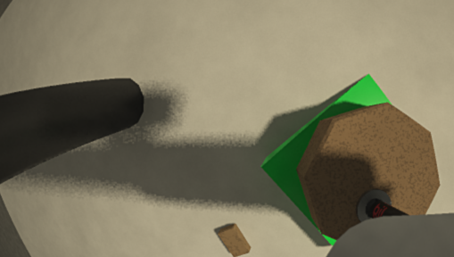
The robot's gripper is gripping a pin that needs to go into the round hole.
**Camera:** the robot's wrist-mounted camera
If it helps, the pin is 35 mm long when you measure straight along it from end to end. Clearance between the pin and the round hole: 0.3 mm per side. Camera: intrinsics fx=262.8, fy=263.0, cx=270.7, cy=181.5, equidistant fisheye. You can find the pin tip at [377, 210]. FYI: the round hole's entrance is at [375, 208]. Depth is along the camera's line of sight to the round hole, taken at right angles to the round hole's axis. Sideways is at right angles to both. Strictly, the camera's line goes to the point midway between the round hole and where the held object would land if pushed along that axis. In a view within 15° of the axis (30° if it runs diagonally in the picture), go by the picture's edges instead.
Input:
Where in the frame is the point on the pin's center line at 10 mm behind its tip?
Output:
[385, 214]
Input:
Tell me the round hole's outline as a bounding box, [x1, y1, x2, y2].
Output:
[365, 198, 384, 218]
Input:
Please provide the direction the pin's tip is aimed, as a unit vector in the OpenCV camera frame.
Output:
[-0.16, -0.20, 0.97]
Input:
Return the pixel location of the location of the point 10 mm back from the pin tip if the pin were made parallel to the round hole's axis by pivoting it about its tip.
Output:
[384, 215]
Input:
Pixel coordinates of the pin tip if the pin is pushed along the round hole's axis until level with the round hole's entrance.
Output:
[375, 208]
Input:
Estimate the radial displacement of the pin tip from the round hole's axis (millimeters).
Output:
0 mm
